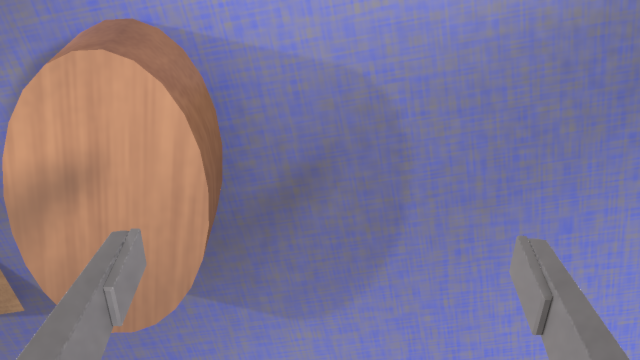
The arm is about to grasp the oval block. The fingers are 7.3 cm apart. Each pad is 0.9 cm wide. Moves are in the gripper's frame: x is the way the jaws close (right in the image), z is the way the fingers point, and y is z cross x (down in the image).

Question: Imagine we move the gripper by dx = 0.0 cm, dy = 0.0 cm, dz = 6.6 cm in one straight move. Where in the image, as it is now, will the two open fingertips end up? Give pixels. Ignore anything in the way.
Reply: (204, 105) and (456, 109)

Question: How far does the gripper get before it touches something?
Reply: All the way
